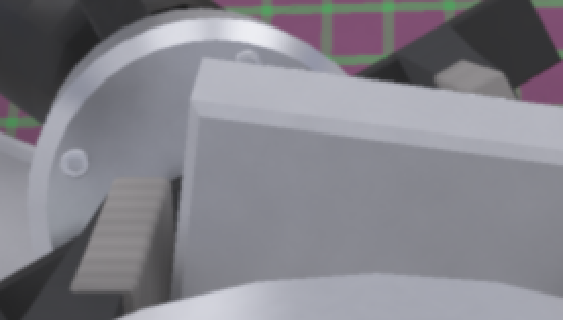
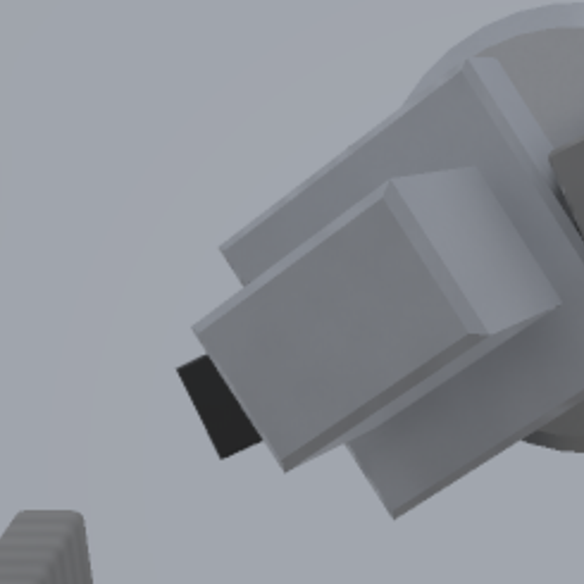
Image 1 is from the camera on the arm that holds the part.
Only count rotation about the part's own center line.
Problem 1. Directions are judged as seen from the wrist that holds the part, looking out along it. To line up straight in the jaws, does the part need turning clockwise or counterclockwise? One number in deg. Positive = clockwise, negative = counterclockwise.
-9
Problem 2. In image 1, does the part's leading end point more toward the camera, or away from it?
away
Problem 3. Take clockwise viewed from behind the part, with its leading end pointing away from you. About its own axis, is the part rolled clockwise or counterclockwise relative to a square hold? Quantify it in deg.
clockwise, 9°
